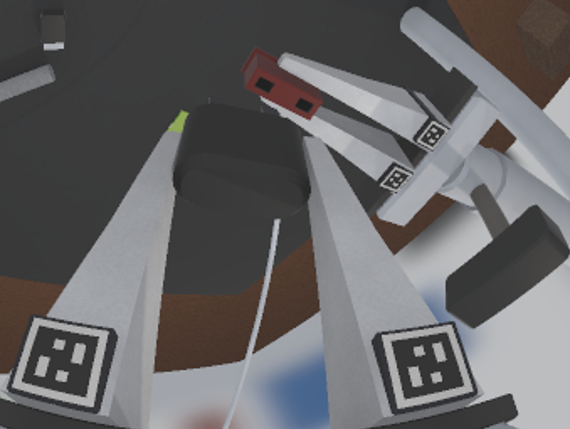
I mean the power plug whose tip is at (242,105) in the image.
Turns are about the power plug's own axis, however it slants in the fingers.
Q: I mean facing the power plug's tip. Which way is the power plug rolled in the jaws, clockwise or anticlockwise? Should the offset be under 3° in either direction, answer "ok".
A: anticlockwise
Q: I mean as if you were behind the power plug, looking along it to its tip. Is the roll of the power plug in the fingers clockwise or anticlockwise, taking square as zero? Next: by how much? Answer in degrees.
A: 11° clockwise
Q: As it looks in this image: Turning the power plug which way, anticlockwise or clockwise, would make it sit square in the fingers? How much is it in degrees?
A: 11° anticlockwise
